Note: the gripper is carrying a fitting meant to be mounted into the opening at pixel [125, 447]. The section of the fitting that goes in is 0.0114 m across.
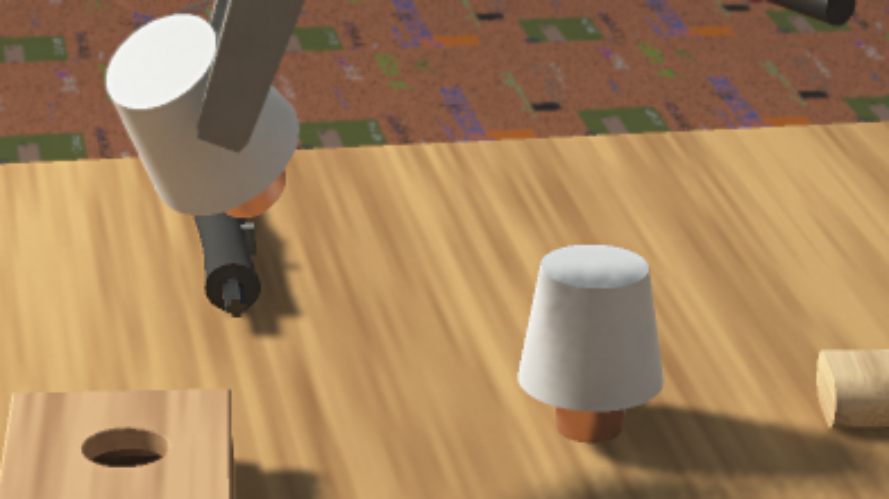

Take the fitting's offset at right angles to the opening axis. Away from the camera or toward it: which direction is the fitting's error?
Away from the camera.
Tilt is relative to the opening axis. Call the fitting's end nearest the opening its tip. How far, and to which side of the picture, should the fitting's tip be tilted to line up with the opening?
26° to the left
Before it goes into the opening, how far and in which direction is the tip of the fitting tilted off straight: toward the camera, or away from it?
23° away from the camera
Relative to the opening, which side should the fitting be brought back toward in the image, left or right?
Left
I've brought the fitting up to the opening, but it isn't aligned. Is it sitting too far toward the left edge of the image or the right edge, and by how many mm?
The right edge, 21 mm
